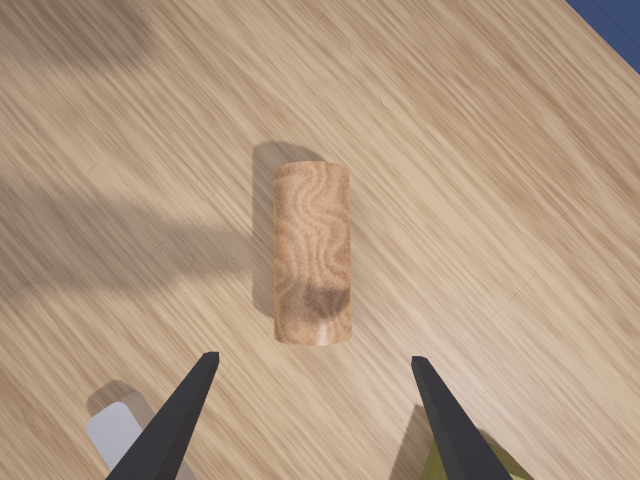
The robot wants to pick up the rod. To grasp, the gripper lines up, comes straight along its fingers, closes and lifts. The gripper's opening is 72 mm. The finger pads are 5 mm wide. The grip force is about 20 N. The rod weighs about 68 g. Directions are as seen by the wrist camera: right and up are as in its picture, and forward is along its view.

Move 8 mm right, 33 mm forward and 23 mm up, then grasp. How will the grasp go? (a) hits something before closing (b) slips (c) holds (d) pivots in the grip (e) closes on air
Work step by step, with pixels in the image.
Open fingertips: (258, 283) and (408, 286)
Their height above the table: 36 mm
Way in: clear.
The fingers overlap it by 6 mm from their tips.
They meet a corner or a slope.
That's too steep for friction to hold.
Answer: b

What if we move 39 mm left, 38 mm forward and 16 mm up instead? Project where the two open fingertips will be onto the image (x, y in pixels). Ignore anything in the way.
(166, 295) and (311, 298)

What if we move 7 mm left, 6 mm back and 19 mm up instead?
(194, 309) and (397, 314)

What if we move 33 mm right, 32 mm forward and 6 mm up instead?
(309, 317) and (459, 321)
